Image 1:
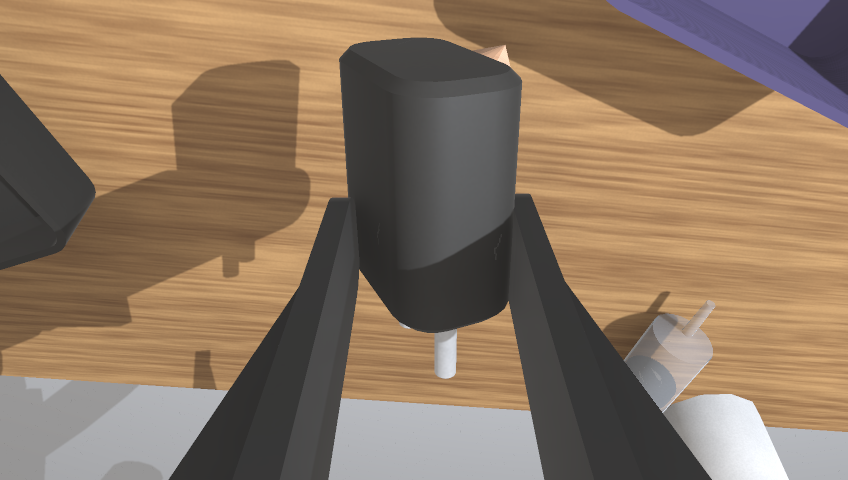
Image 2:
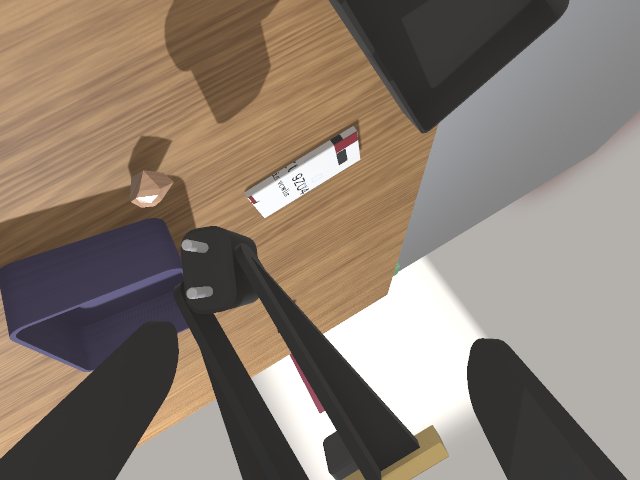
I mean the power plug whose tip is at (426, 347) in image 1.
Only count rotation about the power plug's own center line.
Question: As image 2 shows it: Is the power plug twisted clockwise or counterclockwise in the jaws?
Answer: Clockwise
